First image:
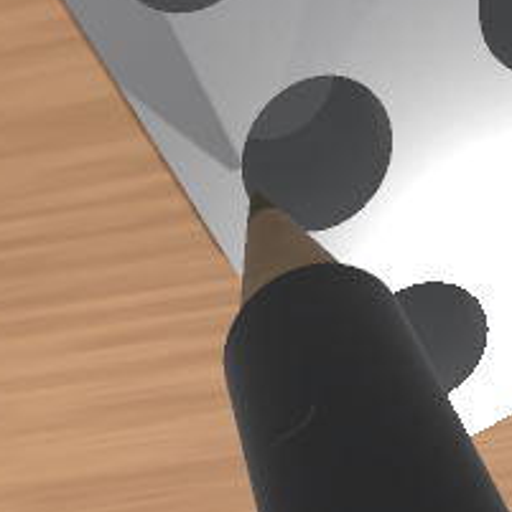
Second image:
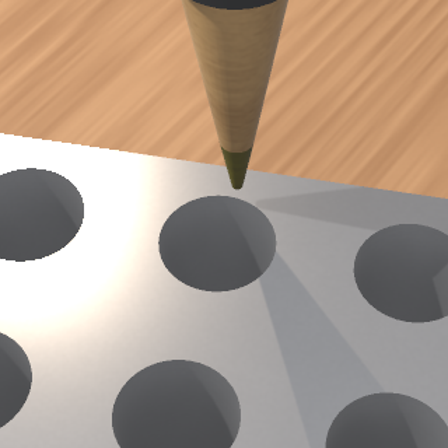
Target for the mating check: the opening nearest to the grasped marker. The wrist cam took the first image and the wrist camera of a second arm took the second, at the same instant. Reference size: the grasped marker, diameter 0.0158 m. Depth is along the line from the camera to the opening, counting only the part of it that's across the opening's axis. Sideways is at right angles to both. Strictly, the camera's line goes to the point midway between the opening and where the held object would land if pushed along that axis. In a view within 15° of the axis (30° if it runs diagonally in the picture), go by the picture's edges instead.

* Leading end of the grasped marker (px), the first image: (256, 198)
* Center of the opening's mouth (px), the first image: (316, 157)
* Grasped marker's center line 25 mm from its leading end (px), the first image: (291, 292)
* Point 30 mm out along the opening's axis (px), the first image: (371, 264)
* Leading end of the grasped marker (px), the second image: (237, 185)
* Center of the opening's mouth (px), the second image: (217, 242)
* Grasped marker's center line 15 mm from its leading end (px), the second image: (236, 108)
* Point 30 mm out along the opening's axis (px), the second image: (210, 84)
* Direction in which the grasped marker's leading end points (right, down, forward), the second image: [-0.02, 0.44, 0.90]
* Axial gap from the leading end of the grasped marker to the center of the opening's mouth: 4.0 mm
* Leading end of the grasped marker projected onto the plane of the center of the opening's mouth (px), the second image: (237, 203)
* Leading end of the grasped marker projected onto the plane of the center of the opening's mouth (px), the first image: (252, 186)
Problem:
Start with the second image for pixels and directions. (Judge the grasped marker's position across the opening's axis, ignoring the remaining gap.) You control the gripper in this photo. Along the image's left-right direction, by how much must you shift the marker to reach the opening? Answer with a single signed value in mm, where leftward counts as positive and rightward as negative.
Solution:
+3.0 mm
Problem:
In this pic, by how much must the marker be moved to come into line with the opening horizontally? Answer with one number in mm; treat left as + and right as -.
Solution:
+3.0 mm
